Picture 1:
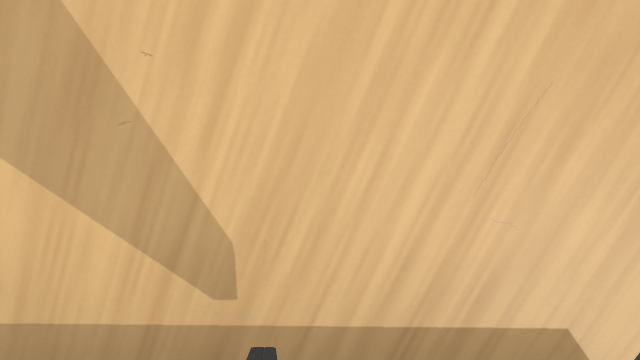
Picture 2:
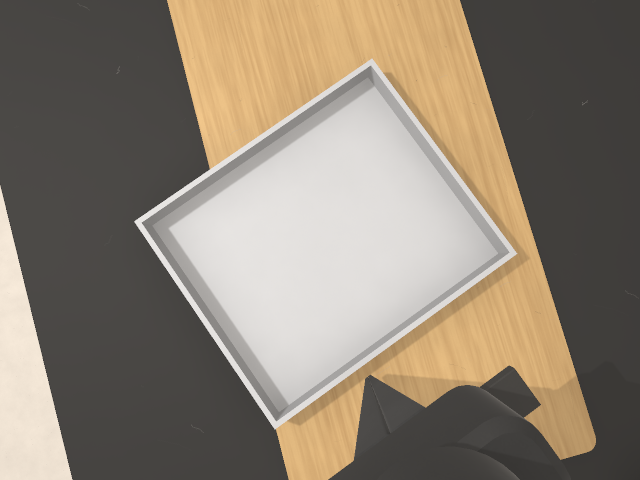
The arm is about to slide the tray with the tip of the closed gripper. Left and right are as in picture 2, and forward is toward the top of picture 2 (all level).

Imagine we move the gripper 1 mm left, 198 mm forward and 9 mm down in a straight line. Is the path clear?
No
